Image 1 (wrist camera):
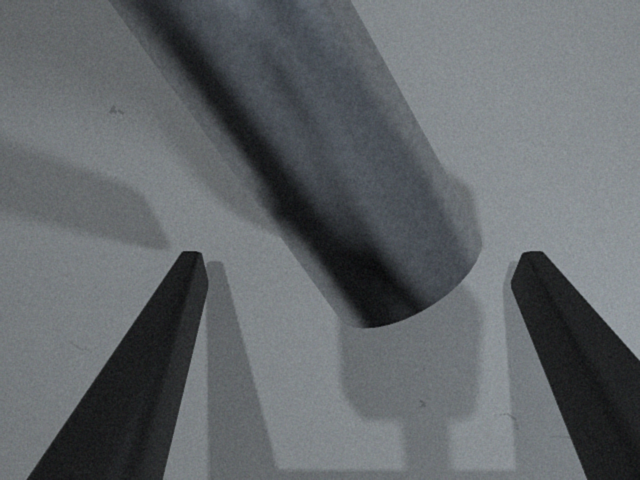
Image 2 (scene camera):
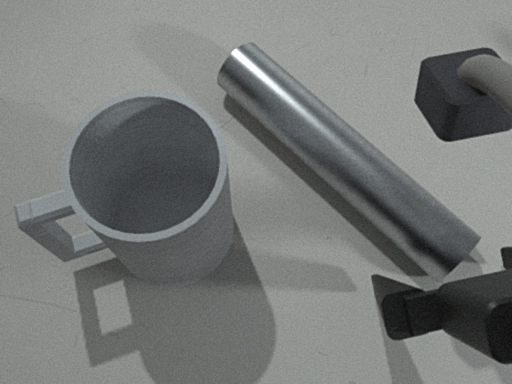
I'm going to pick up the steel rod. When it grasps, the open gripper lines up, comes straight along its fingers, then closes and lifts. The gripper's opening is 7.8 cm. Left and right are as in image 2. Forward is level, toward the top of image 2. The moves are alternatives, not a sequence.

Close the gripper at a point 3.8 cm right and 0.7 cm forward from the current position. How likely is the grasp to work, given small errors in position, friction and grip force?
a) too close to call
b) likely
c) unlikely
c

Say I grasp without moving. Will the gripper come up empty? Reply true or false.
true

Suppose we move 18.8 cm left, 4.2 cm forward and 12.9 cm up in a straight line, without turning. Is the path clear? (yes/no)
no

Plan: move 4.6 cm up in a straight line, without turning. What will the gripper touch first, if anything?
Nothing

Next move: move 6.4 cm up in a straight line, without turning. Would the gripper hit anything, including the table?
No

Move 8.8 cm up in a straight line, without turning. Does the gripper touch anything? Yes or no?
No
